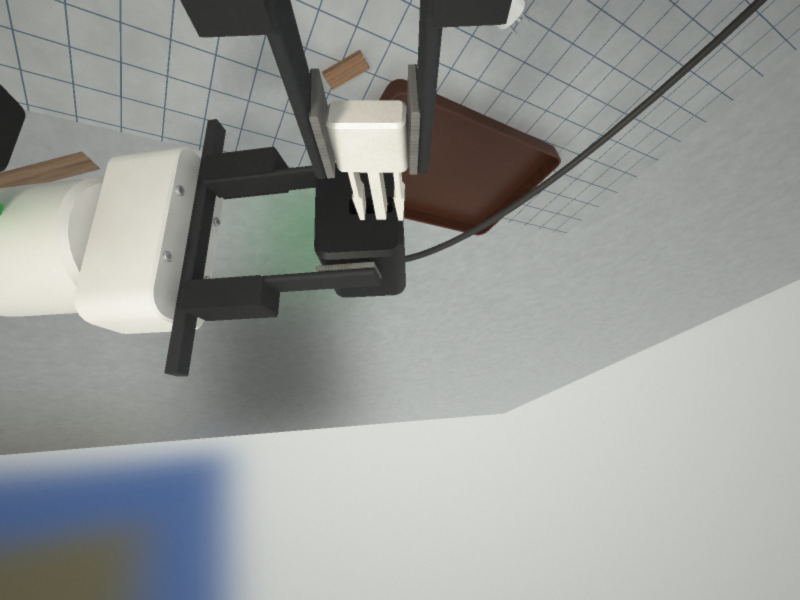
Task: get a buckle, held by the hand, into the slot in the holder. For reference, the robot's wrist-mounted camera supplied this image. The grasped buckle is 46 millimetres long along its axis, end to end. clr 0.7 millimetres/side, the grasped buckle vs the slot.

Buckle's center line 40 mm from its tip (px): (368, 129)
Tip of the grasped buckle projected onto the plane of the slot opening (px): (385, 241)

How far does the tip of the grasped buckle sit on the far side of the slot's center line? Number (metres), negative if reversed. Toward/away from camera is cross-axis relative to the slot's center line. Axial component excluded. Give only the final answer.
-0.0182

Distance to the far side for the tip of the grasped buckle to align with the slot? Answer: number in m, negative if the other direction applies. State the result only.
0.0182
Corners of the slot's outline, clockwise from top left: (349, 198), (392, 196), (393, 212), (349, 214)
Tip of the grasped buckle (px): (382, 212)

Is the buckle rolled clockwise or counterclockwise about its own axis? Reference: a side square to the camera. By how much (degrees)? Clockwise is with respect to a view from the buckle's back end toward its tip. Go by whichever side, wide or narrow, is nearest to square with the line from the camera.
Clockwise, 12 degrees

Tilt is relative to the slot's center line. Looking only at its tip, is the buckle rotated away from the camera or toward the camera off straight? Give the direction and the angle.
Toward the camera, 4°

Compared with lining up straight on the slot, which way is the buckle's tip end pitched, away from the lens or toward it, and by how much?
Toward the lens, 4°
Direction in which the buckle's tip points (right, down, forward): [0.06, 0.38, 0.92]

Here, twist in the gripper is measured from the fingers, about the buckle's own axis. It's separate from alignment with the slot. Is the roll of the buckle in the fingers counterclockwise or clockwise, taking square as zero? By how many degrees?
Clockwise, 6 degrees
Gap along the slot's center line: 0.0234 m
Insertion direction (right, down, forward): [0.03, 0.33, 0.95]
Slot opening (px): (370, 205)

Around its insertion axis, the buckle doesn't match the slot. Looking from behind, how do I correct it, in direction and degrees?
Counter-clockwise by 6°

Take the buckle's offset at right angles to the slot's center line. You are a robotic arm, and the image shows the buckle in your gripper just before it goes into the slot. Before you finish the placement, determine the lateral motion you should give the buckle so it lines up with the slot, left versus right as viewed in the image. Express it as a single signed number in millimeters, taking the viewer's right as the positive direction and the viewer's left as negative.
-4.0 mm

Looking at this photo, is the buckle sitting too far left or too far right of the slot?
It's sitting too far right.
